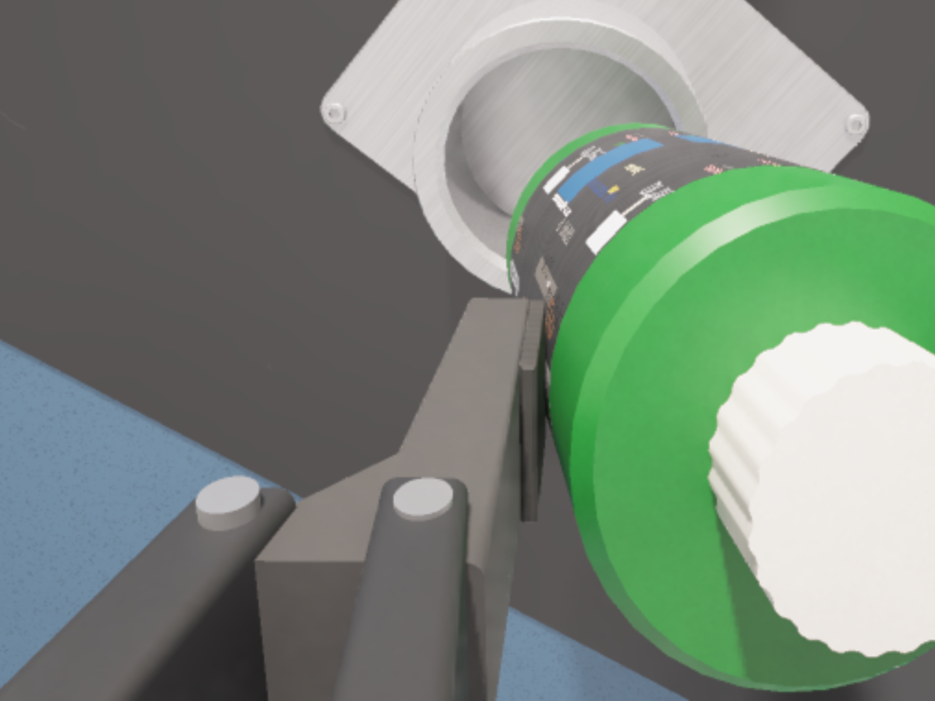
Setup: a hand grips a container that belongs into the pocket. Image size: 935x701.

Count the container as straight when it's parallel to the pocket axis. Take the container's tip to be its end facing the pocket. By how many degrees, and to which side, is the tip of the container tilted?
9.5° to the left
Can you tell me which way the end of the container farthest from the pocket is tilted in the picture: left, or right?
Right
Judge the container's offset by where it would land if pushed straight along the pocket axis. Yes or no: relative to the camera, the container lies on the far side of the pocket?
Yes
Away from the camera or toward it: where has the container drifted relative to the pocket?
Away from it
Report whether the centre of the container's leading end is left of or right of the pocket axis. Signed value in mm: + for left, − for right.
-17
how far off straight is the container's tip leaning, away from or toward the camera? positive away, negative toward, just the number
+11.8°
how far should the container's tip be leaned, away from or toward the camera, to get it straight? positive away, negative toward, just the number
-11.8°
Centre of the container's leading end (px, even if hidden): (632, 249)
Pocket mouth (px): (562, 167)
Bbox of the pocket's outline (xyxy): [442, 49, 682, 277]
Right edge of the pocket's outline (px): (682, 169)
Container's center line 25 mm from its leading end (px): (660, 276)
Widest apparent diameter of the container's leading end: 236 px
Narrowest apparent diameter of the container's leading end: 225 px
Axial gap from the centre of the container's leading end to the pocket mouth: 41 mm
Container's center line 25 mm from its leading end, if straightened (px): (637, 302)
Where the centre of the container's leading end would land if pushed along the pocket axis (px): (626, 186)
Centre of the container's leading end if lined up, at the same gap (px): (555, 227)
